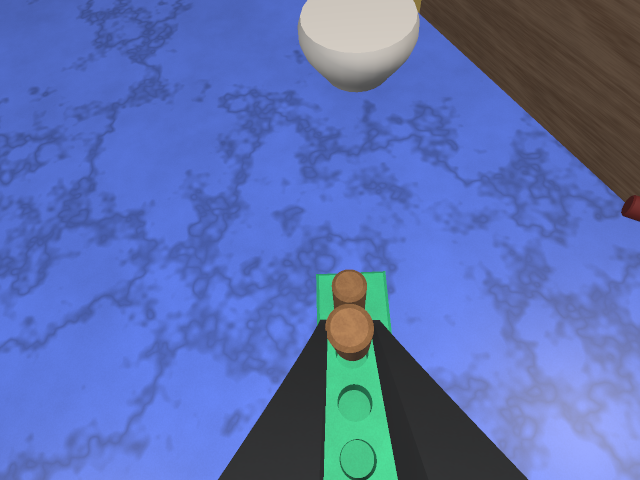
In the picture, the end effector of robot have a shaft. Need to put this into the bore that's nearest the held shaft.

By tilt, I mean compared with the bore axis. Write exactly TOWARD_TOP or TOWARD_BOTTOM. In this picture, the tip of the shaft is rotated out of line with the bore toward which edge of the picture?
TOWARD_TOP
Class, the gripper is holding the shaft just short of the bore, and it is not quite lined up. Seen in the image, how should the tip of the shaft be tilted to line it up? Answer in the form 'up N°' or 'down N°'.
down 7.7°
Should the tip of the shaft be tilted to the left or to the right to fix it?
The tip should be tilted to the left.
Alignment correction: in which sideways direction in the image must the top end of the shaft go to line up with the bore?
Right
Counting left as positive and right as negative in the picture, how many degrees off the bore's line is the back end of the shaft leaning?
1.6°
